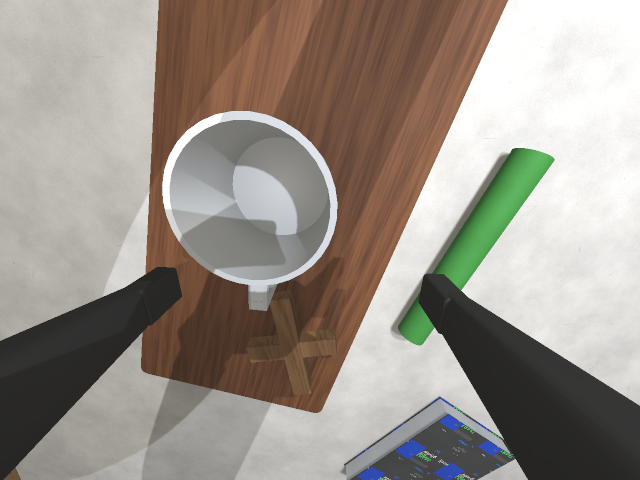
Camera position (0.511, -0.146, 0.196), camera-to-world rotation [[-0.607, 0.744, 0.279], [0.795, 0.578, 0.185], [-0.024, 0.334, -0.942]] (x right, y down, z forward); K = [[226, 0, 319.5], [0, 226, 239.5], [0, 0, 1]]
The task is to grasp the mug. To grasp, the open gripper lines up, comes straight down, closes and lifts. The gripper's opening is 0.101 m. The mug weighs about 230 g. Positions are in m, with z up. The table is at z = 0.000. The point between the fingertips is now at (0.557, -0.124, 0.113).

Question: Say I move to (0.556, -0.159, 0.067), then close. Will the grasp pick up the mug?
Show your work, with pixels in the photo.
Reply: Open fingertips: (174, 210) and (347, 213)
Their height above the table: 0.067 m
Way in: clear.
The fingers overlap it by 0.017 m from their tips.
Width at the pads: 0.086 m
Once gripped, the pads press on it head-on.
Weight: about 230 g
Center of mass: (272, 203), 0.003 m horizontally from the middle of where it's gripped
The pads can hold that.
Answer: Yes.
